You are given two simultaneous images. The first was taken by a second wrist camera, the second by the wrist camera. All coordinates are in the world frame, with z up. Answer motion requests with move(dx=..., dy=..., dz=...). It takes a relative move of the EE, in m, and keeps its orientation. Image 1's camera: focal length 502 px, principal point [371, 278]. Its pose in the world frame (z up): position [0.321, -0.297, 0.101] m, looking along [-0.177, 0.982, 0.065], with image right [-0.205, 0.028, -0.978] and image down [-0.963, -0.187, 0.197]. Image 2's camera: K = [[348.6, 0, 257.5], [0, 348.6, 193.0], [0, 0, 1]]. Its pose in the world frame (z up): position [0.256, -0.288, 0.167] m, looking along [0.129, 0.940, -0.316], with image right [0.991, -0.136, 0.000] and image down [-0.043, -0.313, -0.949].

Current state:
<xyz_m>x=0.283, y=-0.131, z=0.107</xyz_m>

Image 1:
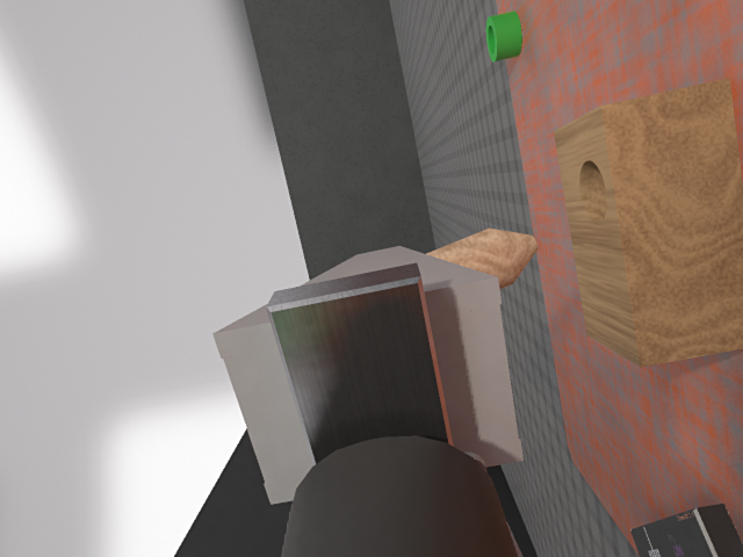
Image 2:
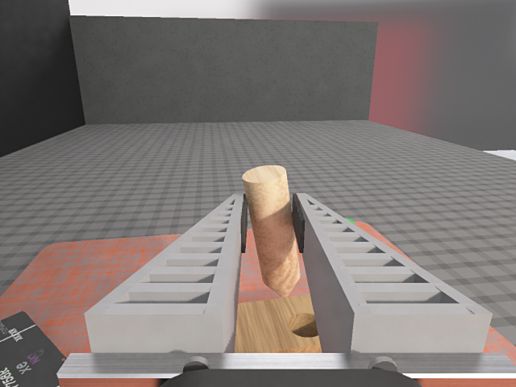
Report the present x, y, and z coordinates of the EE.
x=0.283, y=-0.131, z=0.107
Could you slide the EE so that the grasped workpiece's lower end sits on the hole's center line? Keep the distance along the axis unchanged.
move(dx=0.013, dy=-0.001, dz=0.000)
